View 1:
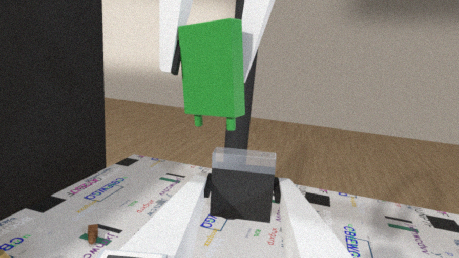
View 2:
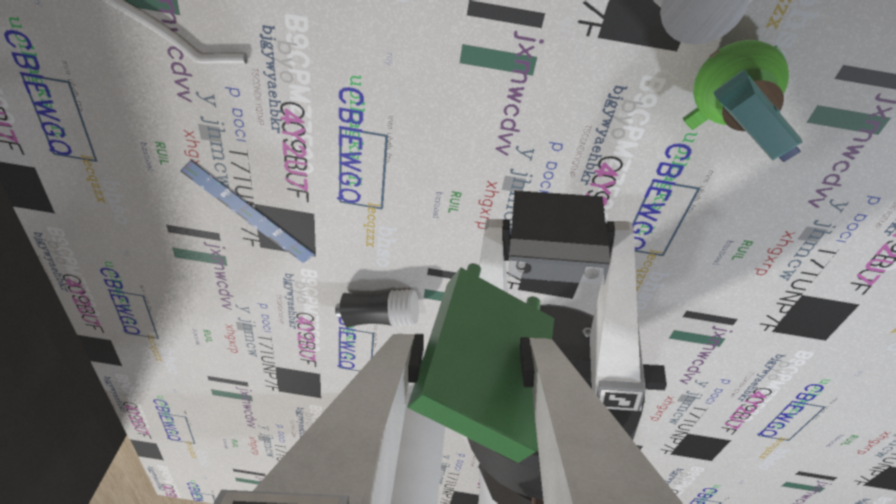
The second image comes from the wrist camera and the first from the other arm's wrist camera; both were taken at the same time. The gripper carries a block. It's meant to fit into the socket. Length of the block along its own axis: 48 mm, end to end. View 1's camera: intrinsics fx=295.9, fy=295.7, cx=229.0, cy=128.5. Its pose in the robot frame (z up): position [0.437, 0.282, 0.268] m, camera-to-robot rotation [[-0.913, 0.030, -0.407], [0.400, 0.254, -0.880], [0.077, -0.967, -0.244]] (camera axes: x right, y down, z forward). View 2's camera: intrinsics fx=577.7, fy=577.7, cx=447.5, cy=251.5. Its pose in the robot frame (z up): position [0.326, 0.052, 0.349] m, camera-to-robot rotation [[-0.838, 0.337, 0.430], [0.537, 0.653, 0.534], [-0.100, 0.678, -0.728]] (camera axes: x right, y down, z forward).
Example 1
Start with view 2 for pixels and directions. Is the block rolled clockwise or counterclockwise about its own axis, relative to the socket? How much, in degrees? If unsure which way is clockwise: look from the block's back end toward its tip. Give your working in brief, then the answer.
Across its tip, its midline runs from (468, 263) to (539, 302)
Matched to the socket, that would run from (463, 277) to (546, 290)
So it's rolled about 28° clockwise
Final answer: clockwise, 28 degrees
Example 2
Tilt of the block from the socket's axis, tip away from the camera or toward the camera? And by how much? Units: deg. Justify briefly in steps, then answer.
If it were straight, the block would be seen about 46° from end-on
It's seen about 45° from end-on
Its back end leans 46 - 45 = 1° toward the camera, so its tip points away from the camera
Final answer: away, 1 degree
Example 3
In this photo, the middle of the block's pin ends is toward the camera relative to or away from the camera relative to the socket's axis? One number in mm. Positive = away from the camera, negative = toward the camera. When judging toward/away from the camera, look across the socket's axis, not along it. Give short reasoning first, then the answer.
View 2: tip at (504, 283), socket at (557, 270)
View 1: tip at (214, 128), socket at (244, 152)
Let g be the gap along the axis, d the offset away from view 2's camera, and s the offset to the right in view 2
s ≈ -15.2 mm
In view 2 it looks 3.4 mm out along the axis: 0.7 g + 0.71 d + 0.04 s = 3.4
In view 1 it looks 10.5 mm out along the axis: 0.95 g - 0.31 d = 10.5
Solving: g = 9.8 mm, d = -4.0 mm
Final answer: -4.0
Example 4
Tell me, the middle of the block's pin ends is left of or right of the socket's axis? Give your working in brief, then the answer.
Tip at (504, 283), socket at (557, 270)
Gap along the axis ≈ 9.8 mm
Pushed straight in, it lands at (506, 259)
Its miss has a component of 51.7 px left
Scale that way ≈ 3.4 px/mm
Offset = 51.7 / 3.4 = 15.2 mm
Final answer: left
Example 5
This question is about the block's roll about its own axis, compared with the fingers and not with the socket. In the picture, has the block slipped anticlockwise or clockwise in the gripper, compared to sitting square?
clockwise
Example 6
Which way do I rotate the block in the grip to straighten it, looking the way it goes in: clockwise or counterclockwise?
counterclockwise
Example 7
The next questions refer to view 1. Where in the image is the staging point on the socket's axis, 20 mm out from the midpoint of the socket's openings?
(247, 110)
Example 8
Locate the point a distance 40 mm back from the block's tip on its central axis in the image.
(209, 40)
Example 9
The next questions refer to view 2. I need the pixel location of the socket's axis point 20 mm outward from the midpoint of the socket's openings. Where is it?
(558, 322)
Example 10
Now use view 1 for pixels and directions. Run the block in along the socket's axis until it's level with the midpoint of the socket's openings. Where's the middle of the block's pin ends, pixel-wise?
(213, 147)
